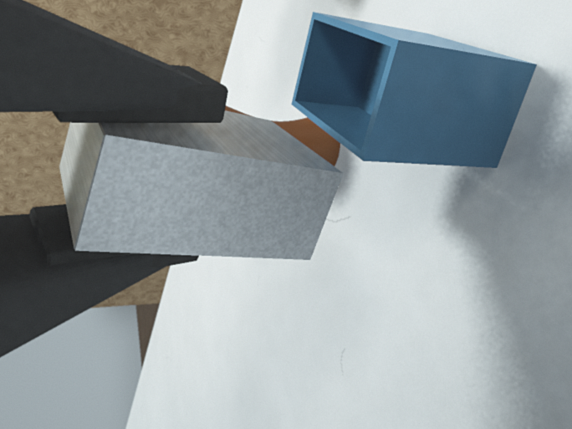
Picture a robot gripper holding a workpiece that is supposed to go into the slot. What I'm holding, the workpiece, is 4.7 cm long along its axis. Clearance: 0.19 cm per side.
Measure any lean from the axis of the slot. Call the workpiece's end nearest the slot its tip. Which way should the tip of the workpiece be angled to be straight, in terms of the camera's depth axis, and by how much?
Toward the camera, 7°
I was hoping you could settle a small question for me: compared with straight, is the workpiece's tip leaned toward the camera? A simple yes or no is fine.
No
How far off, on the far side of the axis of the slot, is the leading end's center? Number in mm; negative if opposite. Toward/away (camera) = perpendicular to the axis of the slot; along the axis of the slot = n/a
-4
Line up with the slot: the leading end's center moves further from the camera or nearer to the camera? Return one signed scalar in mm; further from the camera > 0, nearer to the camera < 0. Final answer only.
4
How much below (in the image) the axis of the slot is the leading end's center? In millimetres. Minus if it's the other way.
26
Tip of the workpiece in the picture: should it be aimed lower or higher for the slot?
higher
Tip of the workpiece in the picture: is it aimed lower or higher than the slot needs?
lower
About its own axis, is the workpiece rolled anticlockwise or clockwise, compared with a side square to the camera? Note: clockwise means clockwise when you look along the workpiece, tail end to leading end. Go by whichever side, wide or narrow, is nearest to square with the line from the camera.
clockwise
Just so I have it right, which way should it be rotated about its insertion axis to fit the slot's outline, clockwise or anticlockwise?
Clockwise
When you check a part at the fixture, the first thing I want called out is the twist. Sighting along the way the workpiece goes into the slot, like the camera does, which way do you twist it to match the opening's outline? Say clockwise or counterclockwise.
clockwise
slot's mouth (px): [335, 78]
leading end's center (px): [289, 182]
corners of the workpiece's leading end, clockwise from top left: [271, 120], [344, 173], [311, 260], [247, 190]
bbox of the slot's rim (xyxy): [294, 18, 391, 150]
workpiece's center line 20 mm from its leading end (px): [210, 172]
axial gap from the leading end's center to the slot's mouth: 13 mm
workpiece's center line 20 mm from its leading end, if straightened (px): [205, 180]
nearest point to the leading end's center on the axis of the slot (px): [289, 72]
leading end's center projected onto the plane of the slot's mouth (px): [336, 184]
